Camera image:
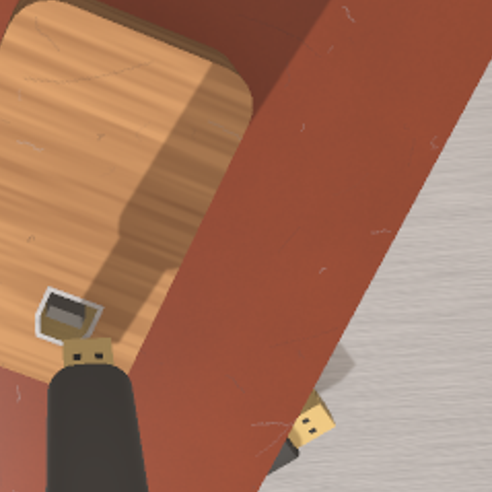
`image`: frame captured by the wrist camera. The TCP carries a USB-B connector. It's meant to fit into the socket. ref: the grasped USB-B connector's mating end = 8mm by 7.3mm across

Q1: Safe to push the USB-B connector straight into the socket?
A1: Not yet. Swing the USB-B connector's rear end 3 degrees away from the camera, pivoting on its tip. Twist it 24 degrees clockwise, as seen from its rear end. Move the USB-B connector 3.6 mm left and 5.3 mm towards the camera. Then slide it straight in.
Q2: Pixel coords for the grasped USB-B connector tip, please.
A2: (87, 357)
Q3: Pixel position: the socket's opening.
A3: (65, 320)
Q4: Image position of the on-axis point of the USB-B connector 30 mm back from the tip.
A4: (95, 481)
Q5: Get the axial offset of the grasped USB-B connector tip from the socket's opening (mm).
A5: 3.0 mm
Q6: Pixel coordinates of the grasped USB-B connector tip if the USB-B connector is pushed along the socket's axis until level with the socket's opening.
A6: (87, 347)
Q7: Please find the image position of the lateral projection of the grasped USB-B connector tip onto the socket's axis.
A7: (65, 330)
